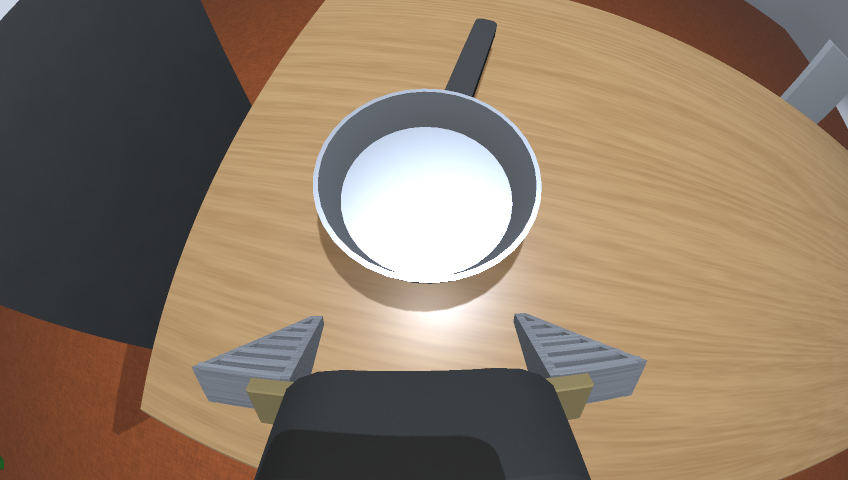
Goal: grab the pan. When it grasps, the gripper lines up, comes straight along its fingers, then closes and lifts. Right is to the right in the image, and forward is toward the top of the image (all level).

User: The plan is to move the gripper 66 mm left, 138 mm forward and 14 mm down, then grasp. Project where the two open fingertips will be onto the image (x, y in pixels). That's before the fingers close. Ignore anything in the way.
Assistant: (260, 99) and (375, 89)

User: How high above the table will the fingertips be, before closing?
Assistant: 74 mm

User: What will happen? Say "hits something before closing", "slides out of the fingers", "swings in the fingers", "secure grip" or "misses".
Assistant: misses
